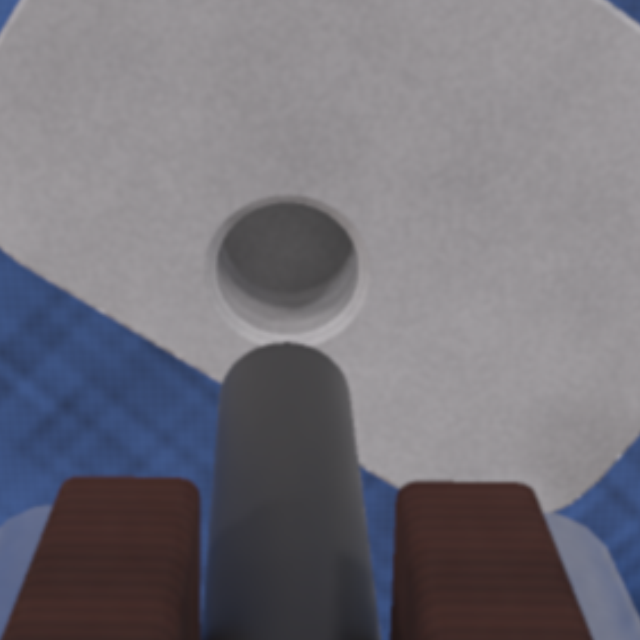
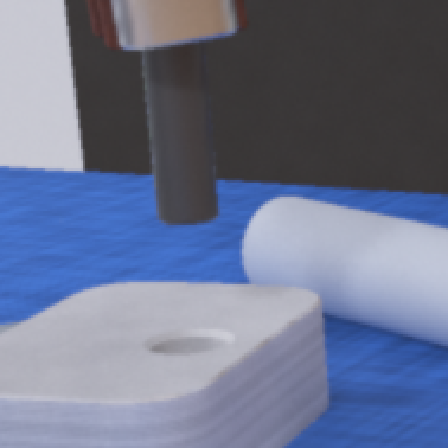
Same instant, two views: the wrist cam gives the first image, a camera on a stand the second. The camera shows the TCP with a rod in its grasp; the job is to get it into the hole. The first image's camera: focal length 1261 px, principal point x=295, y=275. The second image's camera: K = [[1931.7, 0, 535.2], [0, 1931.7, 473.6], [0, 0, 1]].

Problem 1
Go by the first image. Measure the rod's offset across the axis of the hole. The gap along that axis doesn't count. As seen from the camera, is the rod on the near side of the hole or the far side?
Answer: far
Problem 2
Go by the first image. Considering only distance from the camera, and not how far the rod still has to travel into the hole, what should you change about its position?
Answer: Move it closer to the camera
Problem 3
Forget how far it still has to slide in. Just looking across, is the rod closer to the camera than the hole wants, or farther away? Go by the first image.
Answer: farther away
